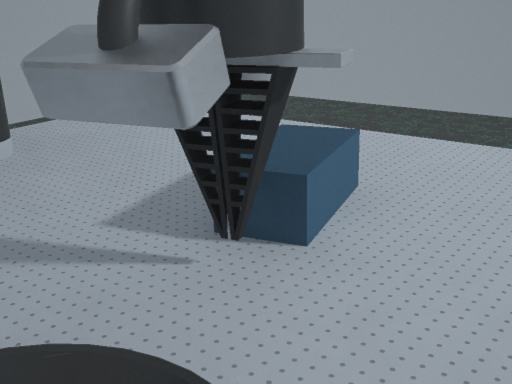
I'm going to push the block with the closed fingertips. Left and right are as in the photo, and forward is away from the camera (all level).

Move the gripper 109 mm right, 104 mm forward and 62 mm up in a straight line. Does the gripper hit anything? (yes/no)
yes
